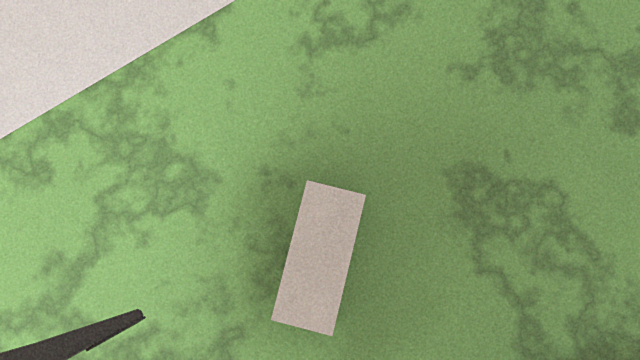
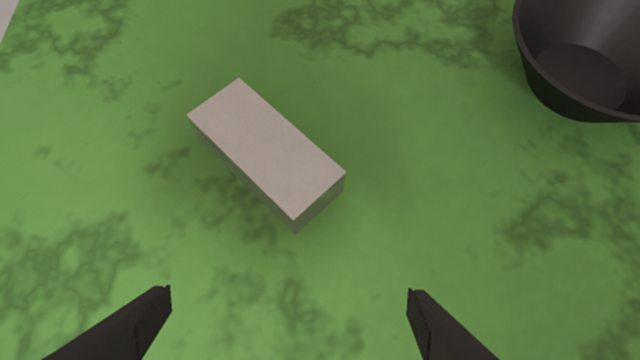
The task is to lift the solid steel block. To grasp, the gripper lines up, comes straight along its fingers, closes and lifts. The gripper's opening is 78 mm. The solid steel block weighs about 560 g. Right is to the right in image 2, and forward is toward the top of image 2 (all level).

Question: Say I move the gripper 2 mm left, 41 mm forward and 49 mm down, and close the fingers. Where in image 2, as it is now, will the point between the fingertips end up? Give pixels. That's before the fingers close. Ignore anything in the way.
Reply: [292, 228]

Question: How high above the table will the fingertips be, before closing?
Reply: 17 mm

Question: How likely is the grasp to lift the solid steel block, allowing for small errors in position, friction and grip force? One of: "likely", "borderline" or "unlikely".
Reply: unlikely
